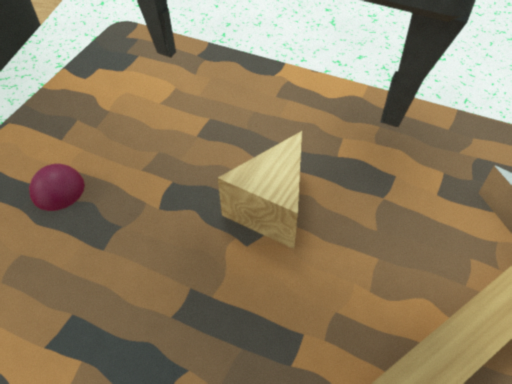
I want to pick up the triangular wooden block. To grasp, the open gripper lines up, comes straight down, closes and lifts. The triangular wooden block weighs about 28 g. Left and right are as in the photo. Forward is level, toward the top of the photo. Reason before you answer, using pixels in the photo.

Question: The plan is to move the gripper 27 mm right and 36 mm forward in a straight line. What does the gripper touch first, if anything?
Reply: Path of the gripper's tip: [271, 85] to [323, 37]
Height above the table: 96 mm to 96 mm
Nothing is in the way.
Answer: Nothing
